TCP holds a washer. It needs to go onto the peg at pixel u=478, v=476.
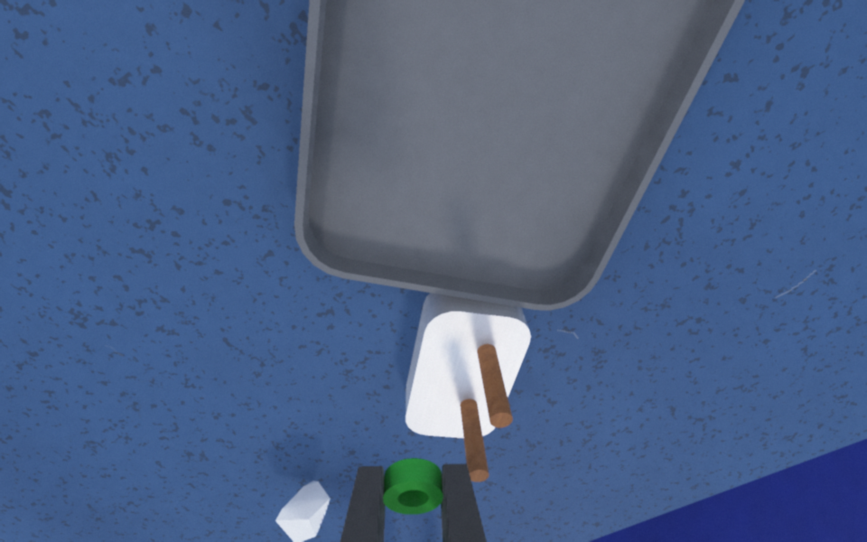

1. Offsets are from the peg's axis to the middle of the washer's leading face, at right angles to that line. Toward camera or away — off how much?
33.1 mm toward the camera.

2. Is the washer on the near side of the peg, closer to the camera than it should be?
Yes

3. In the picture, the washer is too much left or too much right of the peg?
Too much left
